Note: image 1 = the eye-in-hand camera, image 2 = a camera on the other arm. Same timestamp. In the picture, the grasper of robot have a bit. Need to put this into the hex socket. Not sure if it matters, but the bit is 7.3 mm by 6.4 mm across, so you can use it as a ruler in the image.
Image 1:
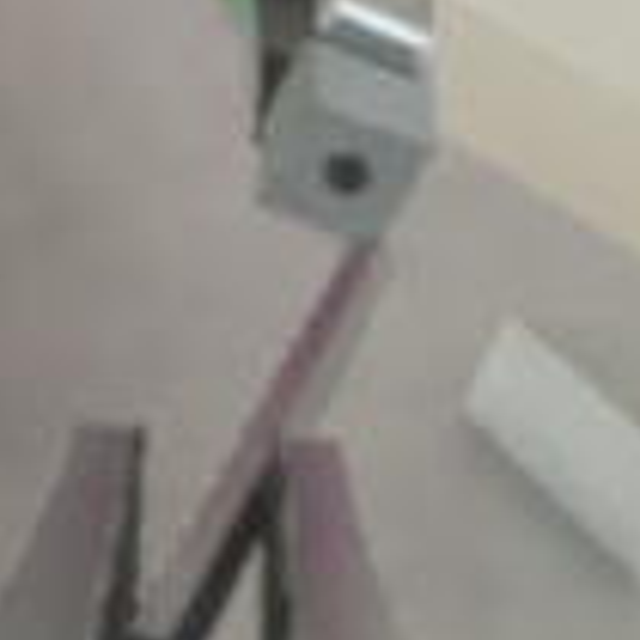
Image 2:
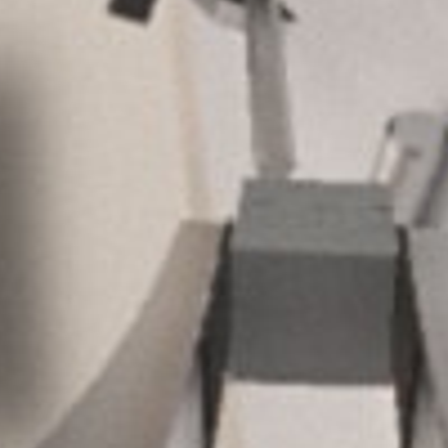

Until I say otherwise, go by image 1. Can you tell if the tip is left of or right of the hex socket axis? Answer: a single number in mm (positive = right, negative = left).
+3.0

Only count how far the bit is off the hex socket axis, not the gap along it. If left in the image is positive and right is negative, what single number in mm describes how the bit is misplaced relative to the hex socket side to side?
-3.0 mm

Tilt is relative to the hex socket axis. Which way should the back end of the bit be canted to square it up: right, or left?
It should be canted right.

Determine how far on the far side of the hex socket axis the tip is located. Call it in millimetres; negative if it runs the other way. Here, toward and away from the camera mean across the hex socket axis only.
-6.3

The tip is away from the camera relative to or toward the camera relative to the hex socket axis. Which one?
Toward

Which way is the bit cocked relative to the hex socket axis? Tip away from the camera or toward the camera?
Away

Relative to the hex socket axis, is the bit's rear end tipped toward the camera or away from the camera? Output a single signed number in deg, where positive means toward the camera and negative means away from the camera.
+13

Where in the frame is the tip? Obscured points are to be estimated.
[369, 259]

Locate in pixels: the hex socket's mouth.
[346, 178]

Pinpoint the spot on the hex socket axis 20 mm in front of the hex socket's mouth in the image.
[346, 262]

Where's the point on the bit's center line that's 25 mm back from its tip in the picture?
[322, 347]

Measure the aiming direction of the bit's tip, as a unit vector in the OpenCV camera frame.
[0.26, -0.35, 0.90]

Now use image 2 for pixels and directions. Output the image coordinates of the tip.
[275, 169]

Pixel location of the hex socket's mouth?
[314, 241]

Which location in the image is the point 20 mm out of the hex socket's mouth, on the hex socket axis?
[316, 188]

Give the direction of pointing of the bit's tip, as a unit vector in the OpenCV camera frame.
[0.11, 0.53, -0.84]

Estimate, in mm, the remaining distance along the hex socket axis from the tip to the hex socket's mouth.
27.7 mm

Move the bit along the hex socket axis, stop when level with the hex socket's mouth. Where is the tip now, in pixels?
[266, 238]

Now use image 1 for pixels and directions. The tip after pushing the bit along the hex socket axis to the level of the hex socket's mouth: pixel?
[367, 141]

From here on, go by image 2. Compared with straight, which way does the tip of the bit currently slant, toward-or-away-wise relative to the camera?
Away from the camera

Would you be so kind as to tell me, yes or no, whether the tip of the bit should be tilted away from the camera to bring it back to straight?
No

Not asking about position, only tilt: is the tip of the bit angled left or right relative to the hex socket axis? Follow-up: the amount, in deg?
7 deg right

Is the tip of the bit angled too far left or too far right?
Too far right
